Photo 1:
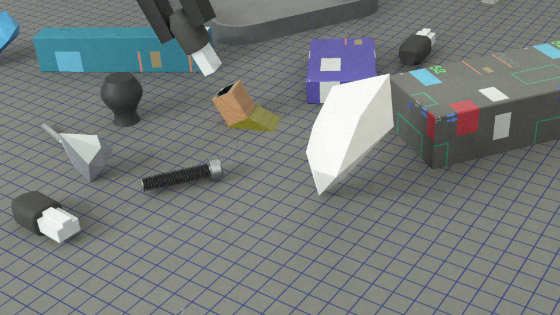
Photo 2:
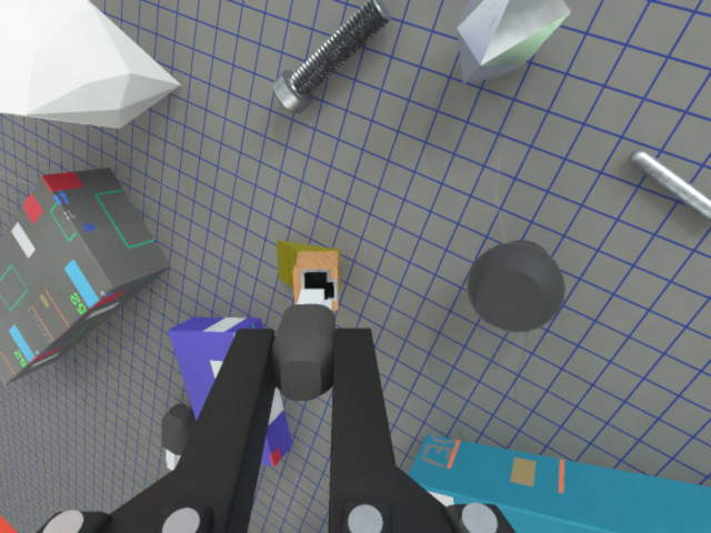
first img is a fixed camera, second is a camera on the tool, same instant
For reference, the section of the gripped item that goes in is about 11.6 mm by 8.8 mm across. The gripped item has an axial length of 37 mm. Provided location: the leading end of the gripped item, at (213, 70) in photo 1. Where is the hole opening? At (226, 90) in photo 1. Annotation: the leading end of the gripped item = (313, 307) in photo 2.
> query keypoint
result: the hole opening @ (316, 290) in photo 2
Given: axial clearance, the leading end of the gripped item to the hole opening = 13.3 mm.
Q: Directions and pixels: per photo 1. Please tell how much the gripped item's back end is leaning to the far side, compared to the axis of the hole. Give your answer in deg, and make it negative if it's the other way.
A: -0.6
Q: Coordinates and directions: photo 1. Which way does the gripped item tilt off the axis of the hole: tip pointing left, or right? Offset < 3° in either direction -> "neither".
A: neither
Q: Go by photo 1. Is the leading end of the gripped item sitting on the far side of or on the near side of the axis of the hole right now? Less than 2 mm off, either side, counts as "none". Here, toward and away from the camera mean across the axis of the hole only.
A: none
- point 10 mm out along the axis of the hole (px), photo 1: (216, 74)
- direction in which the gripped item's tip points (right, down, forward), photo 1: [0.49, 0.80, 0.35]
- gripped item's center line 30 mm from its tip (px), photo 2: (303, 362)
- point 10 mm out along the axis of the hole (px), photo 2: (313, 303)
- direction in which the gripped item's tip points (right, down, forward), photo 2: [-0.02, -0.33, 0.95]
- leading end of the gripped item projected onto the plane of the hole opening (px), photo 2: (316, 289)
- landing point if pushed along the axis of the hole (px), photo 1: (226, 90)
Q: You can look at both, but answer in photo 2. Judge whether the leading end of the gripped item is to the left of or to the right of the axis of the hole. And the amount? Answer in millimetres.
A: 0.0 mm
